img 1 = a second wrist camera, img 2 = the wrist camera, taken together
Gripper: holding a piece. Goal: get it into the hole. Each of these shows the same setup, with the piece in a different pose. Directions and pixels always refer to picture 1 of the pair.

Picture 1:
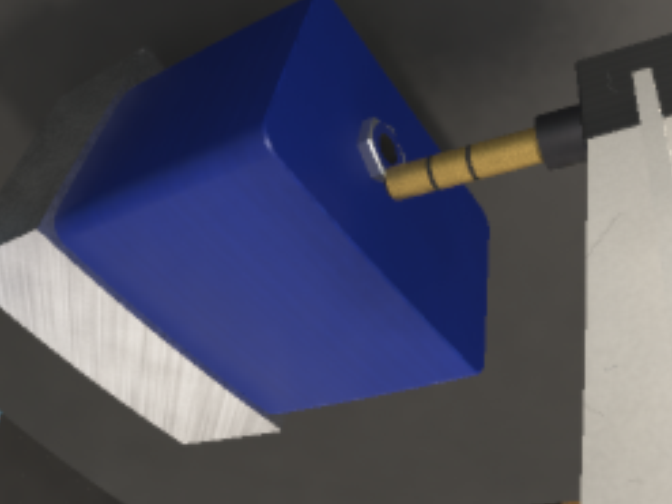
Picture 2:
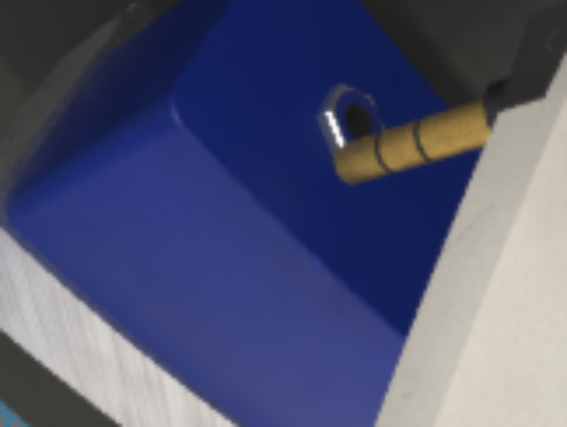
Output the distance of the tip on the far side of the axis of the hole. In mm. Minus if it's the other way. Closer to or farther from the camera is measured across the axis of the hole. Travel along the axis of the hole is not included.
-9.2

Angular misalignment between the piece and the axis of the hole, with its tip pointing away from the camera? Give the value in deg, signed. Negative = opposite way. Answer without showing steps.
-3

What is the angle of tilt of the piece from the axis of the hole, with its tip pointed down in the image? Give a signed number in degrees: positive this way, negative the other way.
-4
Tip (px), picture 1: (389, 185)
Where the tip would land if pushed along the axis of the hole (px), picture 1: (379, 188)

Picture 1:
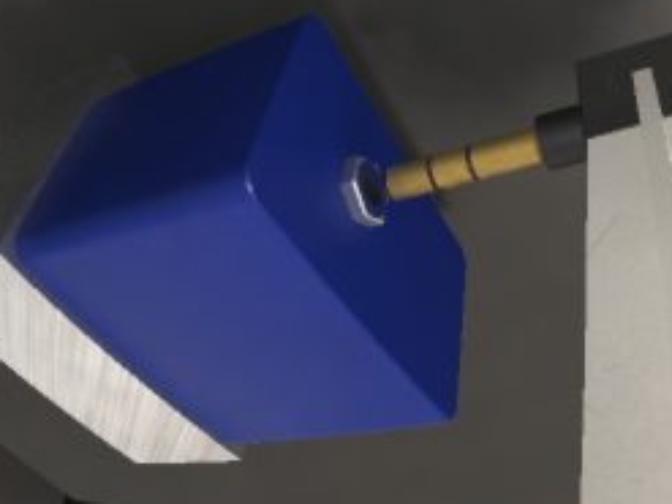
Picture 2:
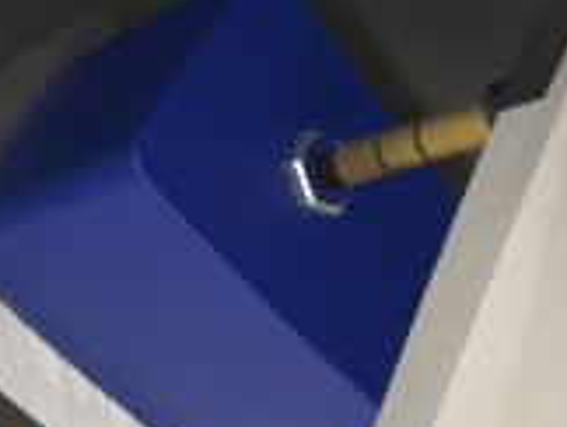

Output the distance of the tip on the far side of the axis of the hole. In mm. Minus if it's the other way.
0.0

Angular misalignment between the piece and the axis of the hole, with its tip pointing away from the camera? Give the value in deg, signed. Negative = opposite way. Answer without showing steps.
0

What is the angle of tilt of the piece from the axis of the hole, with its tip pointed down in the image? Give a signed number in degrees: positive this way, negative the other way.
0
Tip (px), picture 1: (389, 185)
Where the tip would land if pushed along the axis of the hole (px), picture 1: (372, 189)

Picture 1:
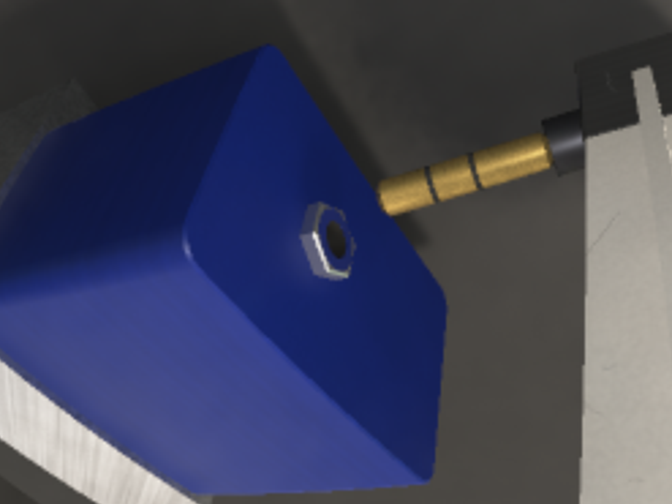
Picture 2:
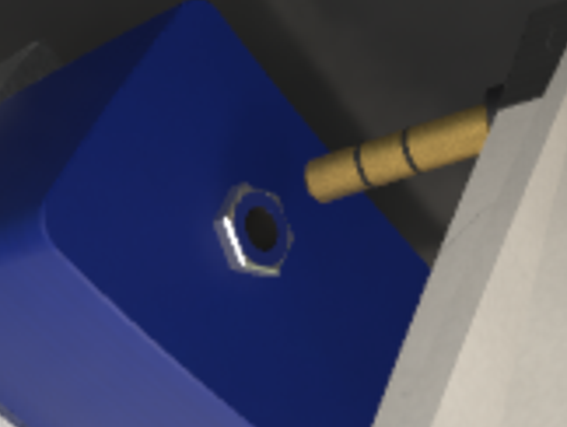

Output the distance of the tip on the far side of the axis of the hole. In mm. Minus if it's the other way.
4.9

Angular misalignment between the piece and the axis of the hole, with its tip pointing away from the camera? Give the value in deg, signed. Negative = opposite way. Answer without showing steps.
-13

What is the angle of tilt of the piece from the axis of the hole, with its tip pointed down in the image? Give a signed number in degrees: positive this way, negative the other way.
2
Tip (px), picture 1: (380, 199)
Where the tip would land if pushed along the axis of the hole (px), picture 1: (342, 209)

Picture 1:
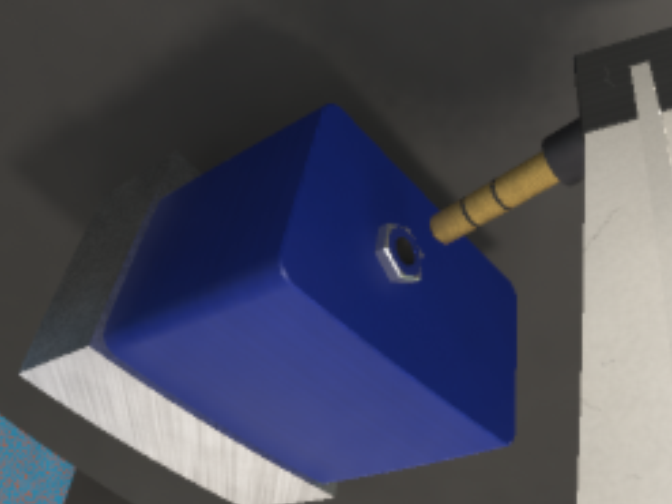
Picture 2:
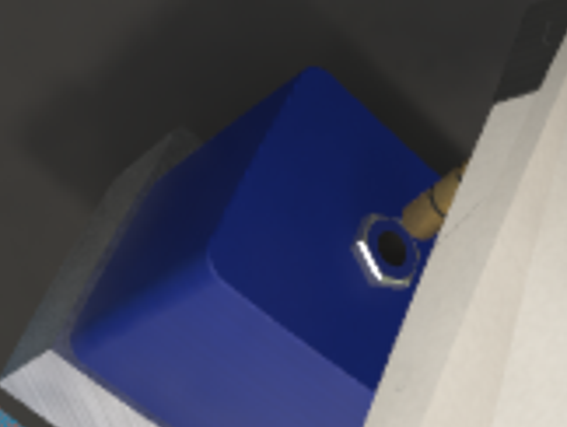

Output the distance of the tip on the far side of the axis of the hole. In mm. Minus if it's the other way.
-4.2

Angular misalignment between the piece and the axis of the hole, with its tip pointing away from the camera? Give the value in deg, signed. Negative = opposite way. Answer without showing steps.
6

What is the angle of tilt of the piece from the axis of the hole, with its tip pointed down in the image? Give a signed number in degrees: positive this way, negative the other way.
6
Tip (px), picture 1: (438, 230)
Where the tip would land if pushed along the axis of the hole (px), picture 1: (392, 249)
